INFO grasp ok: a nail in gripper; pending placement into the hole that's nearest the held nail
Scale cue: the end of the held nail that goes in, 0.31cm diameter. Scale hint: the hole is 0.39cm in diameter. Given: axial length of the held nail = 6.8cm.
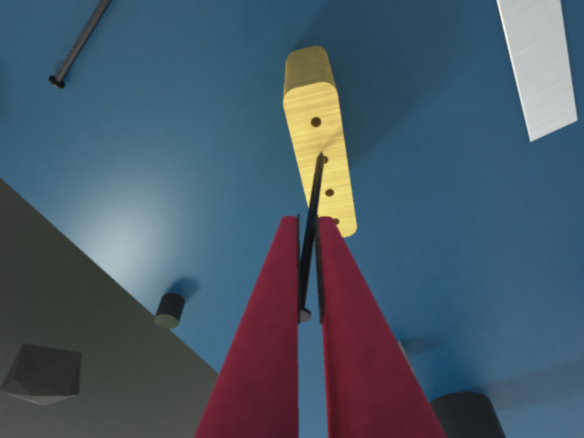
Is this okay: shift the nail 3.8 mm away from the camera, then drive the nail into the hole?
No. Tilt the nail's tail end 9° right and 9° toward the camera, pivoting on its tip. Then make that move, and guide it straight in.
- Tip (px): (321, 151)
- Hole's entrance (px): (323, 160)
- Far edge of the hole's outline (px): (323, 164)
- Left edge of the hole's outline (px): (318, 160)
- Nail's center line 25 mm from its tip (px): (314, 197)
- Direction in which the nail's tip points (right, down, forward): [0.15, -0.75, 0.64]
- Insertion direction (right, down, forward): [0.01, -0.63, 0.77]
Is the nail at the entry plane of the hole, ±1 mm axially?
Yes
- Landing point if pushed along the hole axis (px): (321, 151)
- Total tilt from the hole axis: 13°
